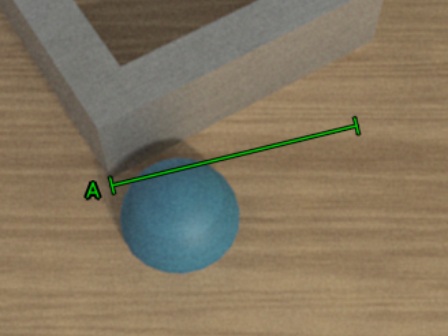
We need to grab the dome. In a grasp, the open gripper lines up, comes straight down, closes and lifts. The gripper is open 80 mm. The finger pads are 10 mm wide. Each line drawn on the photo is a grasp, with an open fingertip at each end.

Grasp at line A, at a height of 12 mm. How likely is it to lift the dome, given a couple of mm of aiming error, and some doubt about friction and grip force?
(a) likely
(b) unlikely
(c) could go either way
b
